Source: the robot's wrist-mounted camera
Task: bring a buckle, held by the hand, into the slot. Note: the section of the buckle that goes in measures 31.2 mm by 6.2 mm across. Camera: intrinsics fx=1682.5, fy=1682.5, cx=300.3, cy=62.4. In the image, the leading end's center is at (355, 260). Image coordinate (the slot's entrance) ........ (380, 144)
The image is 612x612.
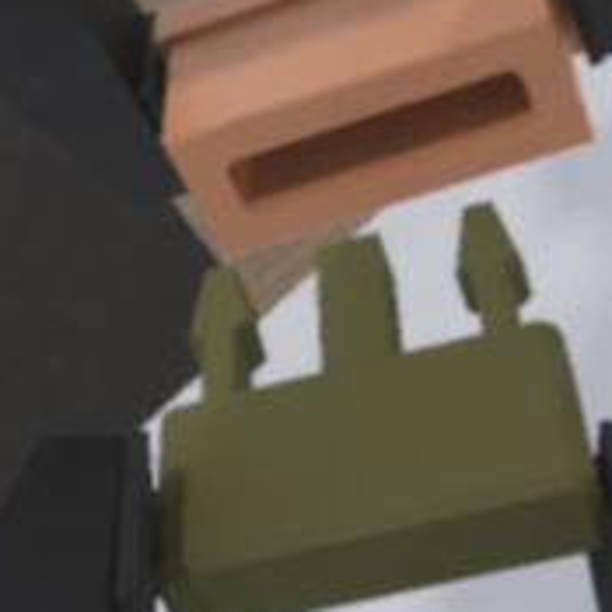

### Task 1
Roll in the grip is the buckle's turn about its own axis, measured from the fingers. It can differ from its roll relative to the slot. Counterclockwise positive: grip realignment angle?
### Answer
-16°
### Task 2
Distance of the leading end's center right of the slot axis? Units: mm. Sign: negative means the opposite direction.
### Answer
-3
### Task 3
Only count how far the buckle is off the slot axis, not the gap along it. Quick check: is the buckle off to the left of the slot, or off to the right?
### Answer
It's off to the left.
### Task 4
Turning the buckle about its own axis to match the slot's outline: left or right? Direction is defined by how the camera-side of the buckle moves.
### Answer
left
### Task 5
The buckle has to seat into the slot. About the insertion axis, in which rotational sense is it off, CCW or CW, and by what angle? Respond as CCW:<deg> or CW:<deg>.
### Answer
CW:5
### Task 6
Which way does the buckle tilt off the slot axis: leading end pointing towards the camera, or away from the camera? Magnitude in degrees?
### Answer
0°
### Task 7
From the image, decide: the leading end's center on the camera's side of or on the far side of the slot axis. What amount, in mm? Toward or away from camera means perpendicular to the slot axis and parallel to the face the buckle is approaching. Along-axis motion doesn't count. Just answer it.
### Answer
1 mm to the camera's side
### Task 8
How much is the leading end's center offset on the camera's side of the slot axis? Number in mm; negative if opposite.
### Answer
1
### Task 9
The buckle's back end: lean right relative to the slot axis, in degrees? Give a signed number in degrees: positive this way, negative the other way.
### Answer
1
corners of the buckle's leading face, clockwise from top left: (203, 271), (492, 199), (507, 248), (224, 318)
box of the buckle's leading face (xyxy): [203, 199, 507, 318]
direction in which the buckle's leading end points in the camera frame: [-0.02, -0.55, 0.84]
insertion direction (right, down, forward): [-0.01, -0.55, 0.84]
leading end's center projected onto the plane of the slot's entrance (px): (347, 139)
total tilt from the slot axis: 1°
